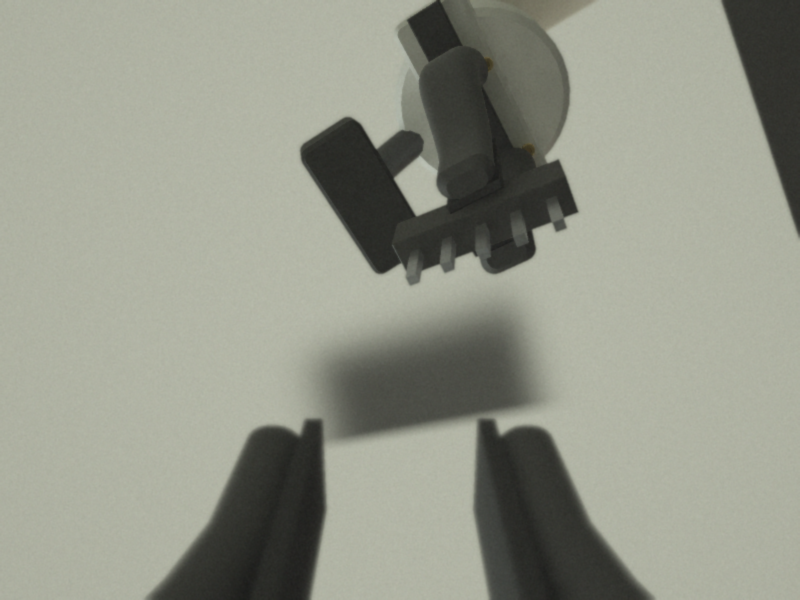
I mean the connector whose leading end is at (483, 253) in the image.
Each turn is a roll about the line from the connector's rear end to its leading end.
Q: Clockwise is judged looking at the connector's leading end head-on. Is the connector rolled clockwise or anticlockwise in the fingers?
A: clockwise

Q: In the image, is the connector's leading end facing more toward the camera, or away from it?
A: toward

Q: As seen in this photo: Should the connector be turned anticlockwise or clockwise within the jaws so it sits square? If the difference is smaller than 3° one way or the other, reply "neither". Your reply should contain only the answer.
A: anticlockwise

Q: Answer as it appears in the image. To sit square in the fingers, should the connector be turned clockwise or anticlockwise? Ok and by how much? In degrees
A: 5° anticlockwise
